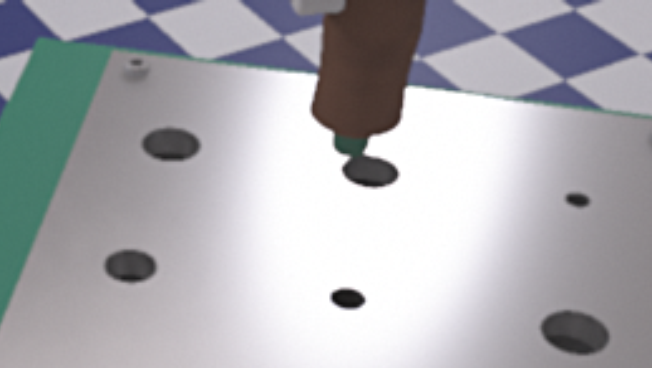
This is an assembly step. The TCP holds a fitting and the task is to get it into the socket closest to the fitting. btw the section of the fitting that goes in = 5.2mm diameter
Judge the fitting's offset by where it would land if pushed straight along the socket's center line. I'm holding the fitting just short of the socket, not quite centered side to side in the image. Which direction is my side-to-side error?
Leftward.

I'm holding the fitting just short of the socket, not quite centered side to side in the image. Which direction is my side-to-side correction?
Rightward.

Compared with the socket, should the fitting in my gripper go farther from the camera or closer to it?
It should go farther from the camera.

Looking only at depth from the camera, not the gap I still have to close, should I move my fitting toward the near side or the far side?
Toward the far side.

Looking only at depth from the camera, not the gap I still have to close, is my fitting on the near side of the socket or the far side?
It's on the near side.
